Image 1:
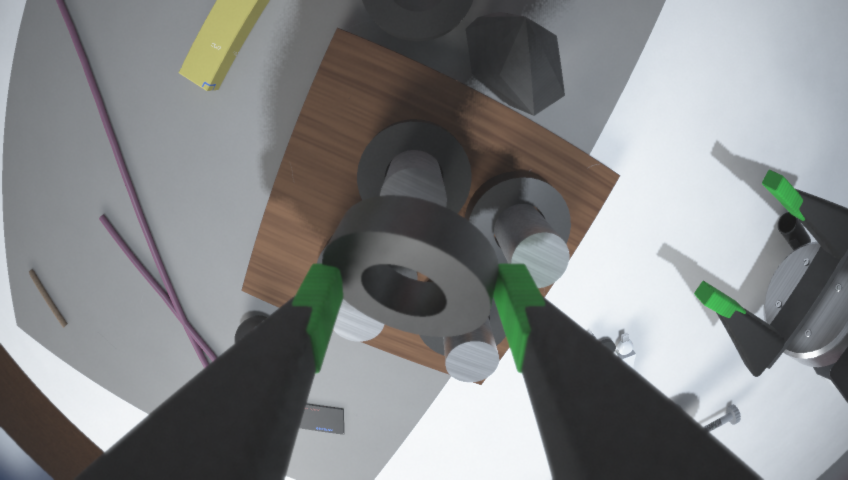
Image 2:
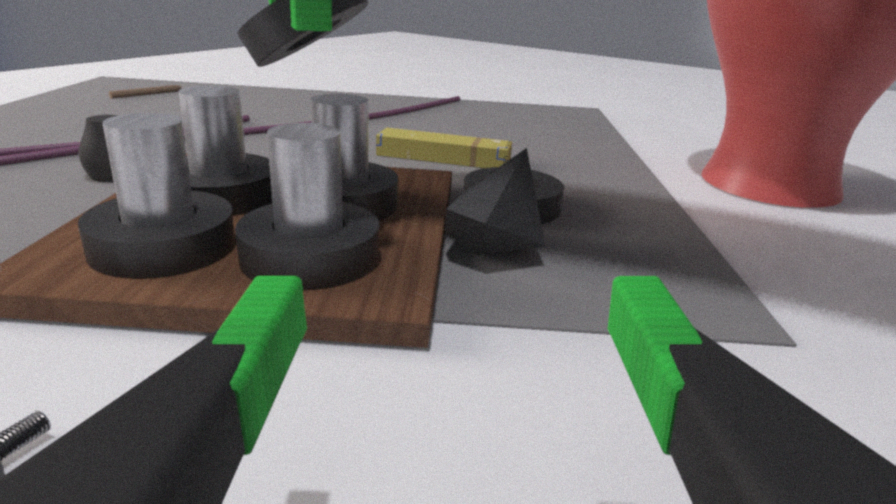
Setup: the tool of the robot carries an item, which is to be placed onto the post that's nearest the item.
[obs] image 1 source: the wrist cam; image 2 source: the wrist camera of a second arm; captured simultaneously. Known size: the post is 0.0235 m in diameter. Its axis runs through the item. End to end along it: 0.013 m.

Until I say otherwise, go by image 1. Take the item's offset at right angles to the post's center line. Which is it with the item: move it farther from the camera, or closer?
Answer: Move it closer to the camera, 10 mm.
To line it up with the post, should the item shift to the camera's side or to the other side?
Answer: the camera's side
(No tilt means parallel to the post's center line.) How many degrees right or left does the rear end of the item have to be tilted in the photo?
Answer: 16° right.
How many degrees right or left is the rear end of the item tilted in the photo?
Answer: 16° left.
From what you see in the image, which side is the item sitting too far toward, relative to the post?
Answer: The right
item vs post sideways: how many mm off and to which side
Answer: 2 mm, right
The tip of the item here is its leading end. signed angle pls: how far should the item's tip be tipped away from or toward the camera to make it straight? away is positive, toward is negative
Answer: +29°
